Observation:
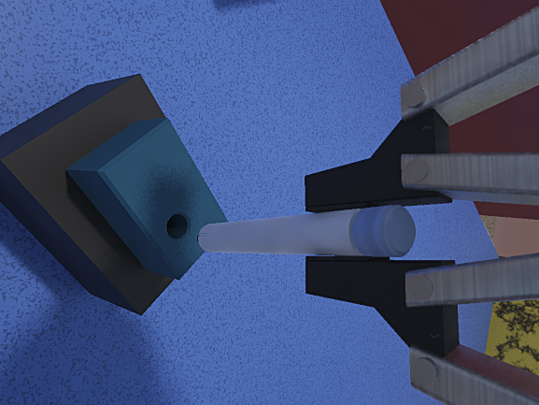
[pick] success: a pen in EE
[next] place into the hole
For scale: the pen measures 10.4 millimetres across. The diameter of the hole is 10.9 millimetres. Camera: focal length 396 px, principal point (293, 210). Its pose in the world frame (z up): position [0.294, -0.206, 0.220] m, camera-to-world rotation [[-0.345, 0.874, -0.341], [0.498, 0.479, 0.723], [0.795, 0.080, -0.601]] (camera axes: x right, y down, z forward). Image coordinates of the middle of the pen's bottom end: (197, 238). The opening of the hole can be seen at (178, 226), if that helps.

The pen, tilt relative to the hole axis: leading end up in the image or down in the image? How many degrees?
Down, 6°

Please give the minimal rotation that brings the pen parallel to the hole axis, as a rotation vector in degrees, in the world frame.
[-17, 0, 0]

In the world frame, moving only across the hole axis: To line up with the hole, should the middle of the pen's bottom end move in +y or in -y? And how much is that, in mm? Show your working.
Move down in the image ≈ -3.5 mm, along [0.95, 0.31, 0.00]
Move away from the camera ≈ 6.1 mm, along [-0.31, 0.95, 0.00]
y: -3.5 × 0.31 + 6.1 × 0.95 = 4.7 mm
So: +y, 4.7 mm

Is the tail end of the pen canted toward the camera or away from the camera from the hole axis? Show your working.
If it were straight, the pen would be seen about 40° from end-on
It's seen about 24° from end-on
Its tail end leans 40 - 24 = 16° toward the camera, so its leading end points away from the camera
So: Toward

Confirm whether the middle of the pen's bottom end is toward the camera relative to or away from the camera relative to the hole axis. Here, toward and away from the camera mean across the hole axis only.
Toward

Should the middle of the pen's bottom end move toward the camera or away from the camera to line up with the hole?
Away

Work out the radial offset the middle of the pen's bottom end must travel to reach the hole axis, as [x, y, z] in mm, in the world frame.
[-5.2, 4.8, 0.0]

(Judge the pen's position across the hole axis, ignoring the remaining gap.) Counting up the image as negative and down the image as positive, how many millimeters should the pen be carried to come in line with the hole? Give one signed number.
-3.5 mm

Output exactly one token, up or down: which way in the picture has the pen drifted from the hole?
down

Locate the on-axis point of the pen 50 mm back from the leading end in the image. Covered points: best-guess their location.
(269, 235)

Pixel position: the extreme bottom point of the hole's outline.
(176, 239)

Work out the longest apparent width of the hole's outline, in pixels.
25 px

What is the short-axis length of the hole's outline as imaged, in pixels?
21 px

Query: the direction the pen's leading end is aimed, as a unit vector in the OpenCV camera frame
[-0.61, 0.07, 0.79]

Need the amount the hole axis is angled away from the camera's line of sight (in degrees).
37°

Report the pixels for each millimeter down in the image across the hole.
2.3

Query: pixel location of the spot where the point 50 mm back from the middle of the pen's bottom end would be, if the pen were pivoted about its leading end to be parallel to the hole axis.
(300, 258)

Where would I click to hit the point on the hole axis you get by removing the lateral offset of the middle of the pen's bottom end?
(210, 232)

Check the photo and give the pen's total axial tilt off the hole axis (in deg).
17°
